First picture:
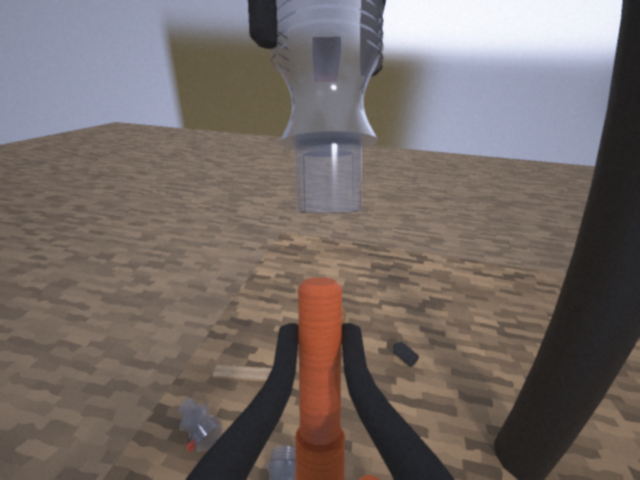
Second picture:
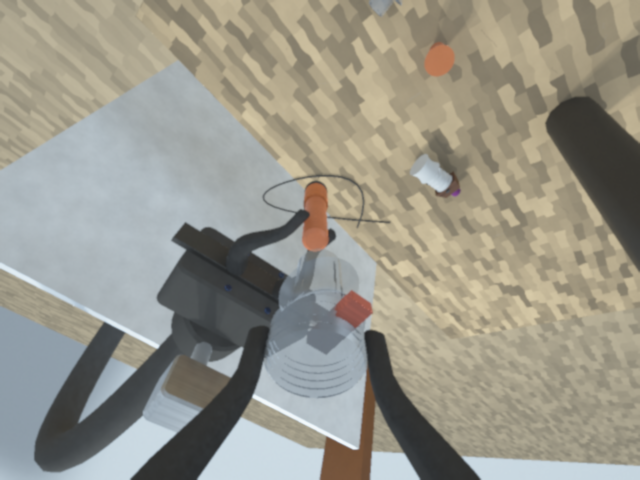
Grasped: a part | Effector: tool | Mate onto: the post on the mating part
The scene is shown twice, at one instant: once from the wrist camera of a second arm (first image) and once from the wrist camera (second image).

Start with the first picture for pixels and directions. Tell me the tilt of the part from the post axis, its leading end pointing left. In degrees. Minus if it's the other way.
-1
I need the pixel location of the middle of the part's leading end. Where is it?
(329, 211)
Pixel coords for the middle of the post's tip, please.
(320, 281)
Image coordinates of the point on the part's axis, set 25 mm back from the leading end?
(327, 131)
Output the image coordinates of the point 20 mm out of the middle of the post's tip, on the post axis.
(320, 222)
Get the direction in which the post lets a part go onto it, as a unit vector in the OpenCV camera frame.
[0.00, 0.99, 0.13]
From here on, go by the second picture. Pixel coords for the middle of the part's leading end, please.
(319, 267)
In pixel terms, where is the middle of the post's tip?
(315, 241)
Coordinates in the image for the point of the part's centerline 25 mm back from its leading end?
(318, 299)
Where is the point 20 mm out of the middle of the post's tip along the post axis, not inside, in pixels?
(314, 259)
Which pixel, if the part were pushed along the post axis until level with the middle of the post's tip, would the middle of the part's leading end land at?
(319, 244)
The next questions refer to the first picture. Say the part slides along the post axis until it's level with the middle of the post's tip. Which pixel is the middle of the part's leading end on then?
(328, 281)
